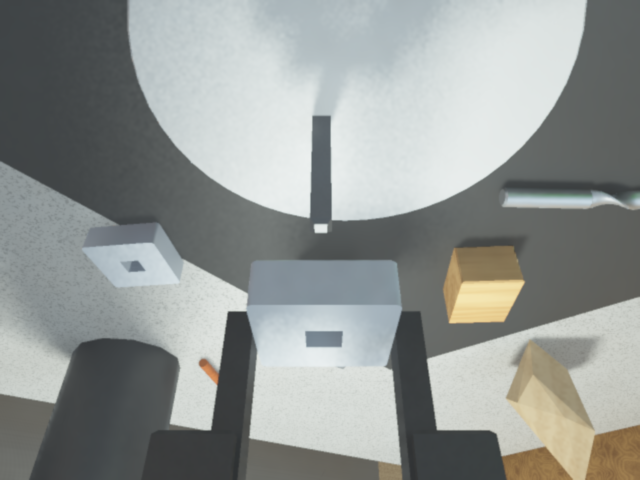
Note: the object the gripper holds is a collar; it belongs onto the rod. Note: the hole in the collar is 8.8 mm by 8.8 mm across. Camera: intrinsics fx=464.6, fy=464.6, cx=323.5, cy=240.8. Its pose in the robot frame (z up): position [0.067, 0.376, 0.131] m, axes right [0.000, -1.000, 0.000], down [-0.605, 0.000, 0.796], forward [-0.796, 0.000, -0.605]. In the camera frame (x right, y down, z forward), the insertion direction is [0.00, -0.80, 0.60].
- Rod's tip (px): x=320, y=228
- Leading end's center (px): x=324, y=297
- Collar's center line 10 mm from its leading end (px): x=323, y=333
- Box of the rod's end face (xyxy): [314, 224, 327, 232]
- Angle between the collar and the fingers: 0 deg
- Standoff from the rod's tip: 21.5 mm
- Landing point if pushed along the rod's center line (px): x=324, y=230
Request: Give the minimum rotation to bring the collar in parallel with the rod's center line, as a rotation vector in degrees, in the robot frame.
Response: [0, 0, 0]
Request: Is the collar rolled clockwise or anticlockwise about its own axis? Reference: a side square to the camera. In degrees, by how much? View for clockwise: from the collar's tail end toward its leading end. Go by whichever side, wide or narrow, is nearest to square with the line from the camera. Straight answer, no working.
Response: 0 deg
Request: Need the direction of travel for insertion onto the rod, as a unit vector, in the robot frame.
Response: [0.00, 0.00, -1.00]
